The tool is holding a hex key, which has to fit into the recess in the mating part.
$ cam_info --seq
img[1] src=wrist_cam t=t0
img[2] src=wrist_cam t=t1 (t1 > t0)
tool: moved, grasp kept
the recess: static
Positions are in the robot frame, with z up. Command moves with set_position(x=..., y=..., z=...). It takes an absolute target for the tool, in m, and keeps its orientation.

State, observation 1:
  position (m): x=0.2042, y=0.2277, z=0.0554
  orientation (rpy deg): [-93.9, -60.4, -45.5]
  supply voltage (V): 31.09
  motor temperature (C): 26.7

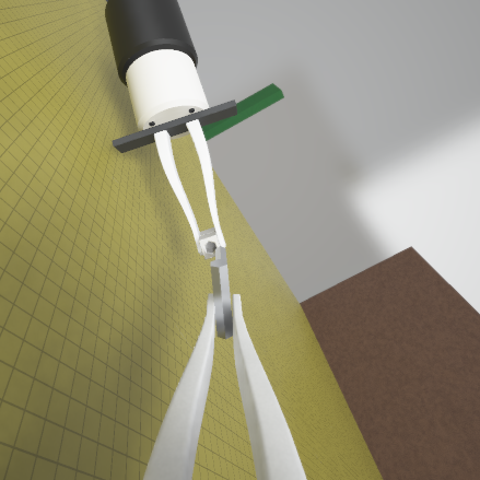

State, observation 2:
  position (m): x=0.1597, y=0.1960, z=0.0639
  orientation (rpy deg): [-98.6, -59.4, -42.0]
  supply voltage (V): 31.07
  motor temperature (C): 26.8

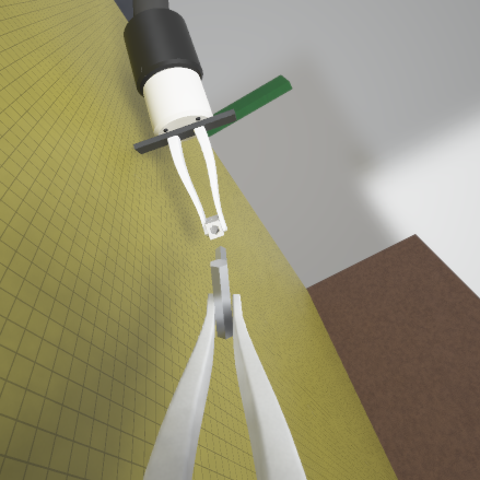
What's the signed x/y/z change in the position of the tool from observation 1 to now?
x=-0.0445, y=-0.0317, z=0.0085
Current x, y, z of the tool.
x=0.1597, y=0.1960, z=0.0639
